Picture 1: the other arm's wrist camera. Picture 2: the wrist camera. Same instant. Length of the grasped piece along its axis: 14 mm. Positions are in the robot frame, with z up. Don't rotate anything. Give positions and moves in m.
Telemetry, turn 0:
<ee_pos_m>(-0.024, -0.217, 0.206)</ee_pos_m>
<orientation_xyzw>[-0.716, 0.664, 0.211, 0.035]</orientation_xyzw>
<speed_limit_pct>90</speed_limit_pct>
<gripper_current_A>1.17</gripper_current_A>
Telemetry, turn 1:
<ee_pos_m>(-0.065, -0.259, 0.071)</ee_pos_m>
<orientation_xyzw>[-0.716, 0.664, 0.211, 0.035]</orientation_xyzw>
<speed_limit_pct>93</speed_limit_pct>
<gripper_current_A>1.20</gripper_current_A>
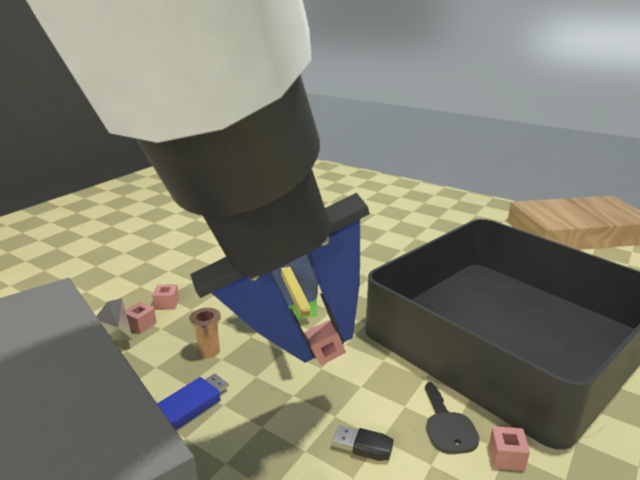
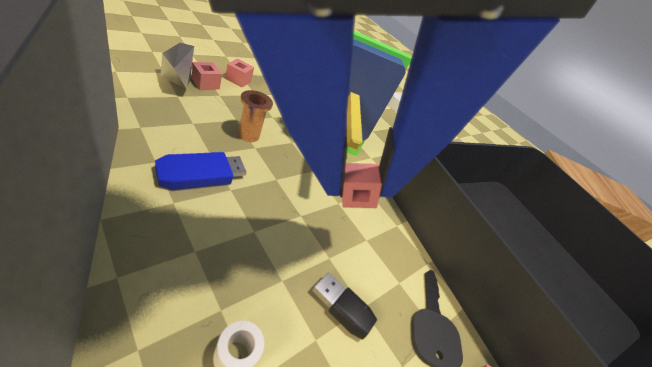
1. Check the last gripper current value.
1.20 A
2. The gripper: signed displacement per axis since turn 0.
(-0.041, -0.042, -0.135)
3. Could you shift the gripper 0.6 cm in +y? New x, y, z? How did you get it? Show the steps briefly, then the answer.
Now at (-0.065, -0.259, 0.071)
Move by (0.000, 0.006, 0.000)
x: -0.065 + 0.000 = -0.065
y: -0.259 + 0.006 = -0.253
z: 0.071 + 0.000 = 0.071
=> (-0.065, -0.253, 0.071)
